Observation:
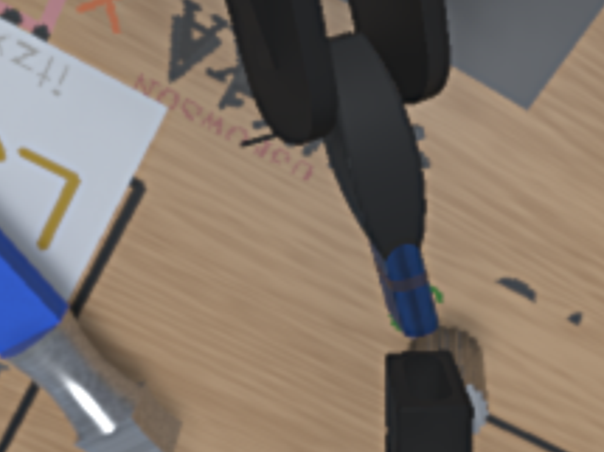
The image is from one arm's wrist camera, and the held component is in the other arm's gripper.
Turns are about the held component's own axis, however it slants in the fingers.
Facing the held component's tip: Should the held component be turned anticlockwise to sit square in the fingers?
No
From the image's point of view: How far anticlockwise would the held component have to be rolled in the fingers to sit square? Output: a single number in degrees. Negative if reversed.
23
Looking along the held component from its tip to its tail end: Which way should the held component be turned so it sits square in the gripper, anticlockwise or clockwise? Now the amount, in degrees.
Clockwise, 23°
